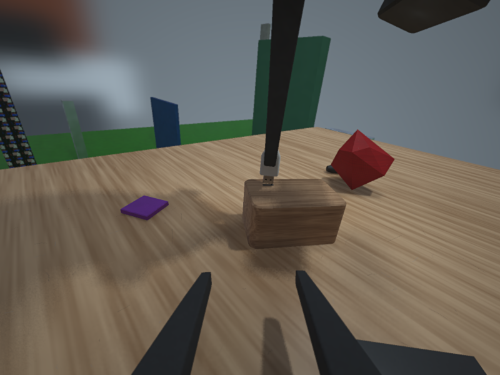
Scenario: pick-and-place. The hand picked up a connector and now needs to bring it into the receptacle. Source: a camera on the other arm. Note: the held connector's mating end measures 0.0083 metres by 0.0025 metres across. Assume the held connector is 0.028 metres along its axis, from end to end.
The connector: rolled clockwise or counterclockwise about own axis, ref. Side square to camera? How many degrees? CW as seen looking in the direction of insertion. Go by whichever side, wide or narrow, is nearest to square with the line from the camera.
Unclear from this view: probably between 36° clockwise and 8° counterclockwise. A closer look or another angle would help.
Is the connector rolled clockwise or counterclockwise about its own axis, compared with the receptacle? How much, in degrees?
Hard to tell from this view: somewhere between 52° clockwise and 9° clockwise. I'd look again from closer, or from another side.
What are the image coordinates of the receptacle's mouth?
(268, 184)
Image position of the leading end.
(267, 183)
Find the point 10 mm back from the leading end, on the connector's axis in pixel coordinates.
(269, 171)
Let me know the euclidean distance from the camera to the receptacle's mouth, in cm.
17.6 cm
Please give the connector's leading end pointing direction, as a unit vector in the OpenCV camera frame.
[-0.08, 0.89, 0.46]
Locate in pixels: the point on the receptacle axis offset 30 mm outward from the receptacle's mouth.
(272, 147)
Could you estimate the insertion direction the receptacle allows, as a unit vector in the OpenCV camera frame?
[-0.08, 0.89, 0.46]
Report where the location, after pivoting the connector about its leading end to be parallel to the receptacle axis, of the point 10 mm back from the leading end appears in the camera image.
(269, 171)
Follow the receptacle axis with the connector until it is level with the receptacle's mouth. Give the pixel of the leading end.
(267, 185)
